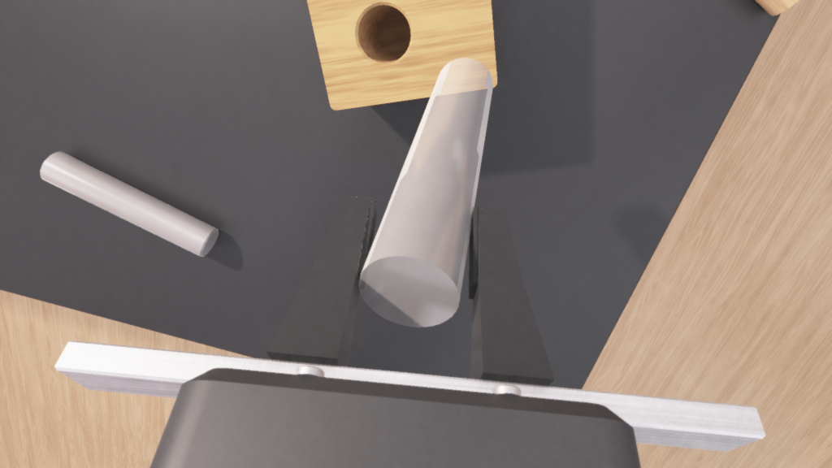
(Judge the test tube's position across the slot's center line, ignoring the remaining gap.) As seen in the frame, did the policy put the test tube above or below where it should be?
Below
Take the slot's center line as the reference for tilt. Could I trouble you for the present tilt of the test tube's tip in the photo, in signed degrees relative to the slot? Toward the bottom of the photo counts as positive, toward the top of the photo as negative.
-16°
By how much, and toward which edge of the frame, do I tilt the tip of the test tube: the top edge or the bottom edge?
16° toward the bottom edge
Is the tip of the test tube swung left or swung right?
It's swung right.
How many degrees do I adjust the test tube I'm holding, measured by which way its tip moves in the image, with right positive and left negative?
-5°
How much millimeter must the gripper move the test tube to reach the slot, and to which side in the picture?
40.3 mm to the left
